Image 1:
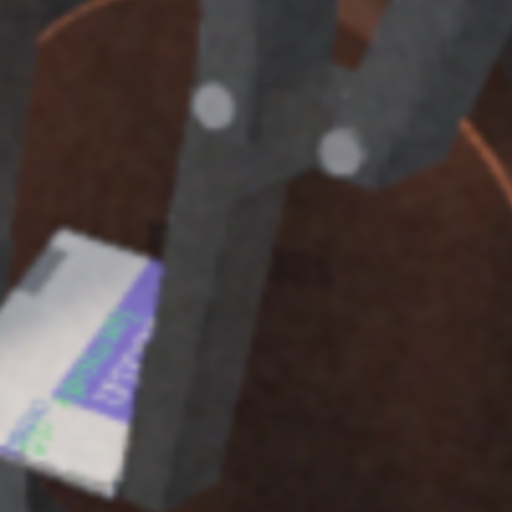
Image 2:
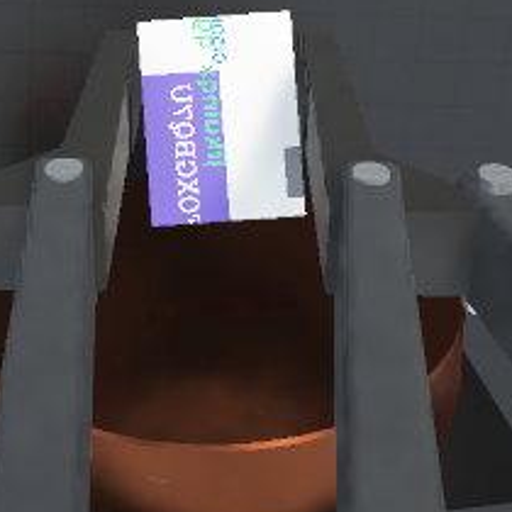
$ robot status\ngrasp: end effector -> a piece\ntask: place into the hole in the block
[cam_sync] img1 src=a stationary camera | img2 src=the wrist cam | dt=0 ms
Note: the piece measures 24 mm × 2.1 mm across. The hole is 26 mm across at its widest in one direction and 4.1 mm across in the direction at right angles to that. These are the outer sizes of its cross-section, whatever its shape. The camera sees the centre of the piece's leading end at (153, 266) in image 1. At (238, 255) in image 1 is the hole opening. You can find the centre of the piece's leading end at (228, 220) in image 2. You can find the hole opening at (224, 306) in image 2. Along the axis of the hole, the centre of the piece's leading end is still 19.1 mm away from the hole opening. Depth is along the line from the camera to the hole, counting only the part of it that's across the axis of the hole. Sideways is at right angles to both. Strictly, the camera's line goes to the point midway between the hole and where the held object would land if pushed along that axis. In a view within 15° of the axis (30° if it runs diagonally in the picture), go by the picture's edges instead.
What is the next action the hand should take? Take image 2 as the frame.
Tilt the piece's rear end 4° to the right and 20° toward the viewer, pivoting on its leading end. Roll it 9° anticlockwise, as seen from its rear end. Move the piece 0.8 mm to the left and 5.4 mm away from the viewer. Then push it straight in.
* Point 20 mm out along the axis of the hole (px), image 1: (149, 312)
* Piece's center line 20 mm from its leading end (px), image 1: (68, 381)
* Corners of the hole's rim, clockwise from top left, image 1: (147, 220), (332, 258), (333, 290), (148, 251)
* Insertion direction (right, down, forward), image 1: [0.57, -0.26, 0.78]
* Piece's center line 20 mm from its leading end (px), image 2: (219, 92)
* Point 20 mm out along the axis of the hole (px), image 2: (223, 199)
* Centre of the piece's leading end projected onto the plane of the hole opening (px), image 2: (228, 325)
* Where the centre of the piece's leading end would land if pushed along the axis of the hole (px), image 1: (238, 212)
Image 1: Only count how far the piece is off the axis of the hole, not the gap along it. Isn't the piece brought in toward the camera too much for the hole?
Yes
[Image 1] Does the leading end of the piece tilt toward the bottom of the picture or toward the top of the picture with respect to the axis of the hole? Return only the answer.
Up
